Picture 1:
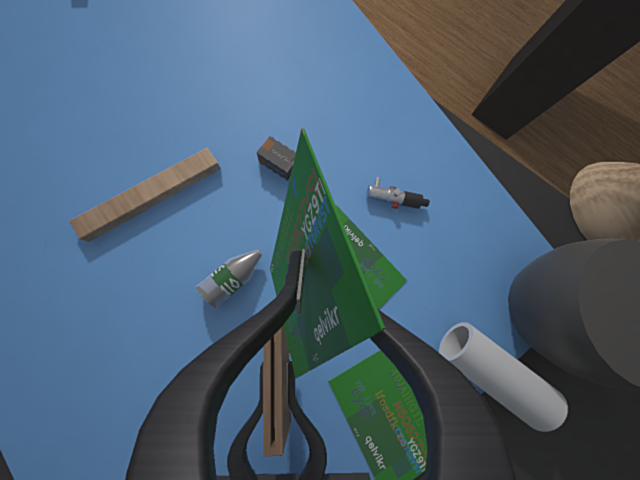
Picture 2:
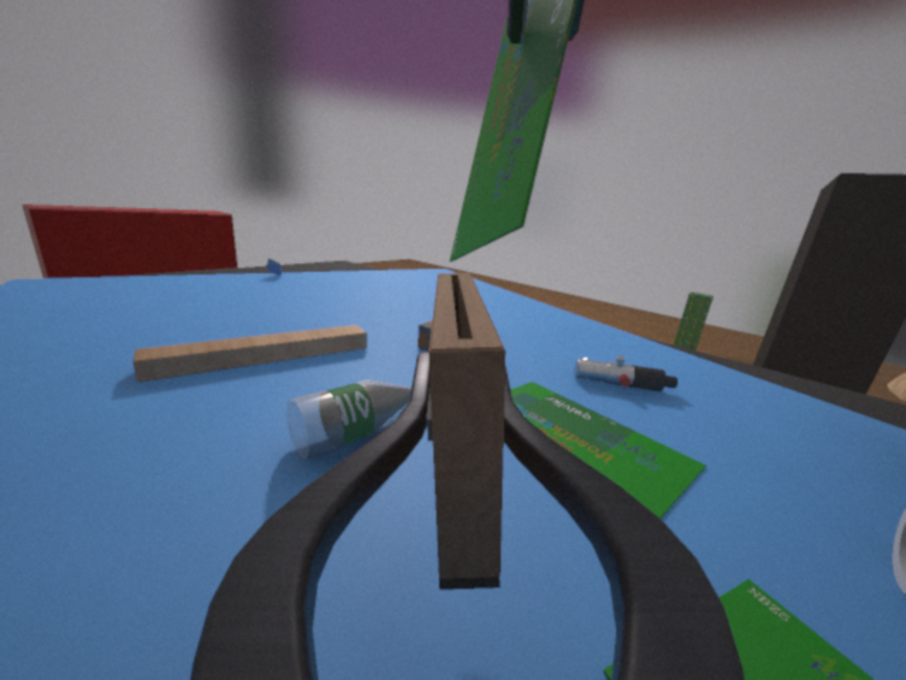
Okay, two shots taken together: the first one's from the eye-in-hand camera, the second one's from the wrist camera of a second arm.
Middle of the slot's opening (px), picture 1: [272, 381]
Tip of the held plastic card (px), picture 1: [282, 318]
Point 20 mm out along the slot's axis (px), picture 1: [264, 393]
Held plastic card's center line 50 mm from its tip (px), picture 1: [302, 275]
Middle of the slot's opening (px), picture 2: [458, 295]
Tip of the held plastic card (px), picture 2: [476, 249]
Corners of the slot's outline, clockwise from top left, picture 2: [450, 275], [458, 274], [472, 337], [457, 338]
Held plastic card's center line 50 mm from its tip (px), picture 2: [521, 60]
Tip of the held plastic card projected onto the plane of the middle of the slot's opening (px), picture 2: [476, 273]
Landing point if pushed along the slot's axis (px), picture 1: [284, 317]

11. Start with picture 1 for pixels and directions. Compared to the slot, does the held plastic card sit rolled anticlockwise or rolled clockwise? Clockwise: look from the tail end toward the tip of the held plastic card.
Anticlockwise

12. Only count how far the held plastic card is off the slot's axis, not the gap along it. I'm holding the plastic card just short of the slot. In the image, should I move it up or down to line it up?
down

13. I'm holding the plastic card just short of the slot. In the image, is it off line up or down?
up

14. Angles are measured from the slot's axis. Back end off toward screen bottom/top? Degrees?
Toward screen top, 17°

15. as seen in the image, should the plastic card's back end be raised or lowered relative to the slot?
it should be lowered.

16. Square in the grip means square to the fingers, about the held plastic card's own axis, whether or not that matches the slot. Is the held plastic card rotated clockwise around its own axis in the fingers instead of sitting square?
No

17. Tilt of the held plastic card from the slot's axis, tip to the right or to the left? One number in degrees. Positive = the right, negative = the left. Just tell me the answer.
-14

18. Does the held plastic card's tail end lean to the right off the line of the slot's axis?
Yes
